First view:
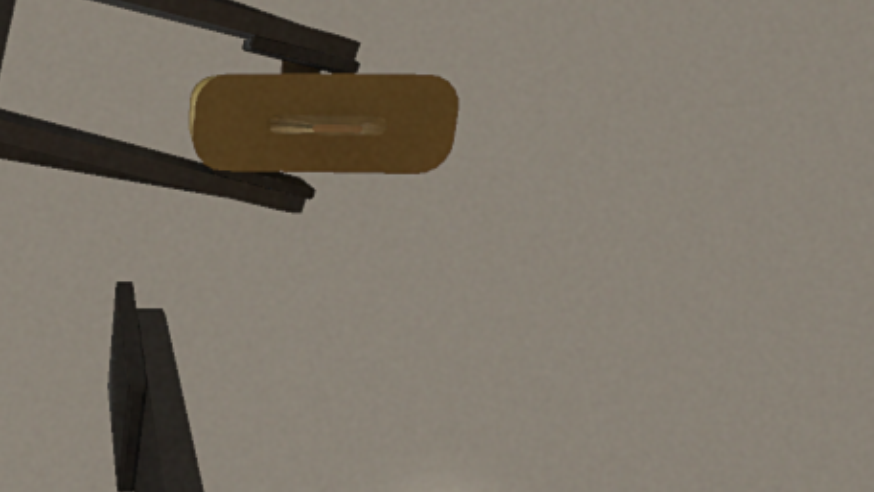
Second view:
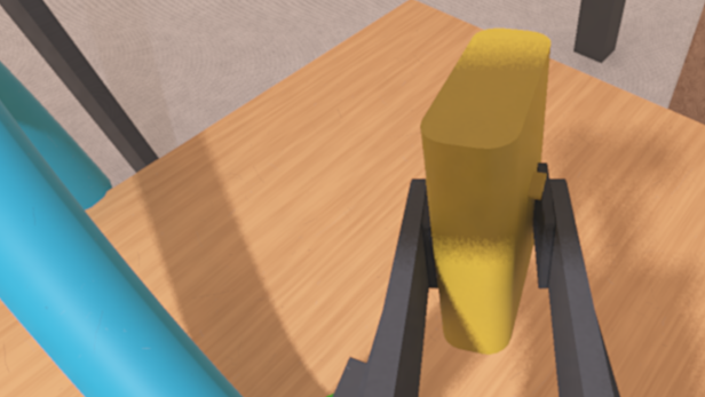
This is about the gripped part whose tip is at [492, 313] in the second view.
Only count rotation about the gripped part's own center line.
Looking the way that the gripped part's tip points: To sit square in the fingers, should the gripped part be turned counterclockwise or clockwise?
Counterclockwise
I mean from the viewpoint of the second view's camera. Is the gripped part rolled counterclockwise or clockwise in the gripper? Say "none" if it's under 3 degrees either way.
Clockwise
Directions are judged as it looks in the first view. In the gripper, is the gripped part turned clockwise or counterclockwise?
Counterclockwise
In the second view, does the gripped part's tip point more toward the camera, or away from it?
Away
